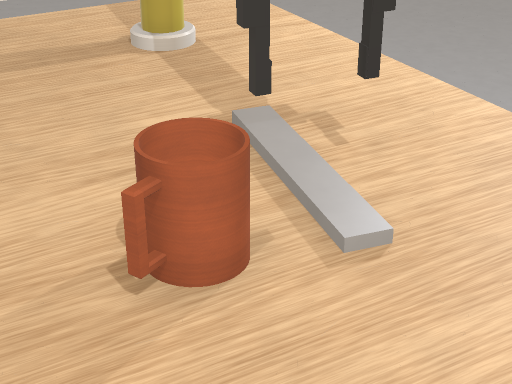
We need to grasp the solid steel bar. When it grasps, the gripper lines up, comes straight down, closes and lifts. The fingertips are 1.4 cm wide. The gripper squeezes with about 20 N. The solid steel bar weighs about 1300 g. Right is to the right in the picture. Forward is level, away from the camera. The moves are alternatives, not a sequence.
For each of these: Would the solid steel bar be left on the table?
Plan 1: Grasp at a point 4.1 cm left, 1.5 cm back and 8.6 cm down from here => Yes
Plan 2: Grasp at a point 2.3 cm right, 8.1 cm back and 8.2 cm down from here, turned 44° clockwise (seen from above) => Yes
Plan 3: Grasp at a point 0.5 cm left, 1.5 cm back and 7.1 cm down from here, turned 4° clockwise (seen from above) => Yes
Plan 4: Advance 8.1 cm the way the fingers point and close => No
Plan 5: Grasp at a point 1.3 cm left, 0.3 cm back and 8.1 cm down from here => No
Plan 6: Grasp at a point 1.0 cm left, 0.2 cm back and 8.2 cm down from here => No
